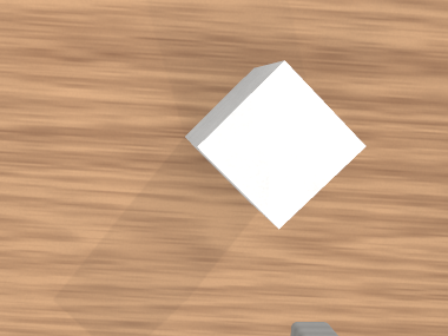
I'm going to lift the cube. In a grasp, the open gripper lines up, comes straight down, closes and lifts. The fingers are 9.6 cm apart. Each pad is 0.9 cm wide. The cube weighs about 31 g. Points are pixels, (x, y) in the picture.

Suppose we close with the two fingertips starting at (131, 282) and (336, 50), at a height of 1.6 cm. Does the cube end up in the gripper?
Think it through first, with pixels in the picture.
Way in: clear.
The fingers overlap it by 1.7 cm from their tips.
Width at the pads: 3.2 cm
Once gripped, the pads press on it head-on.
Weight: about 31 g
Center of mass: (265, 141), 0.2 cm horizontally from the middle of where it's gripped
The pads can hold that.
Answer: Yes
